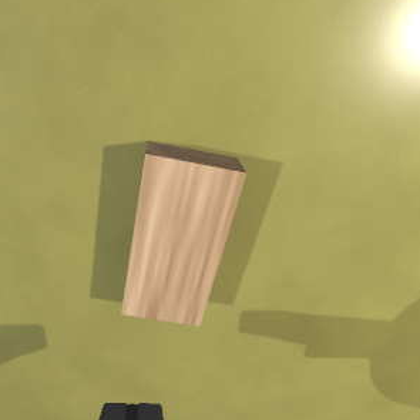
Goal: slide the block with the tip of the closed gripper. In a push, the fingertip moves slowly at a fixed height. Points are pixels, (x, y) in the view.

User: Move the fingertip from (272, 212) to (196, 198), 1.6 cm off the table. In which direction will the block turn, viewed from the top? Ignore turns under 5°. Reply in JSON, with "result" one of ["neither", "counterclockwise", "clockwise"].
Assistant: {"result": "counterclockwise"}
